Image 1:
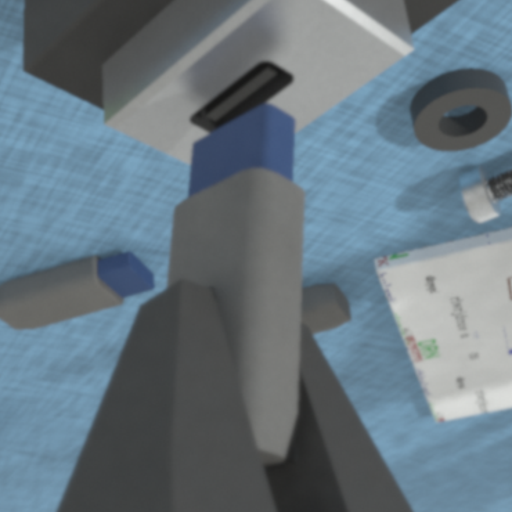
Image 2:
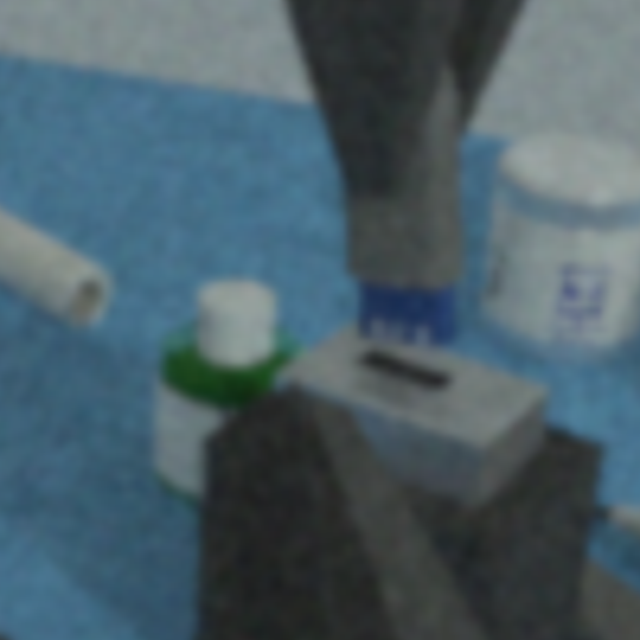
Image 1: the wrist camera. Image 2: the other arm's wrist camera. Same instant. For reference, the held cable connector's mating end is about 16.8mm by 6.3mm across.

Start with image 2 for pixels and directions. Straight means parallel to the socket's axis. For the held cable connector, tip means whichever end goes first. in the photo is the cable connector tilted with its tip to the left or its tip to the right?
right
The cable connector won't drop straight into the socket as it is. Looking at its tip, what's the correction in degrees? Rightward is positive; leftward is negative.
-7°
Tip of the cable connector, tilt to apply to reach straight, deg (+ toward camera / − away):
-6°
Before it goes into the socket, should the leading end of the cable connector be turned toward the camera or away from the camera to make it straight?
away
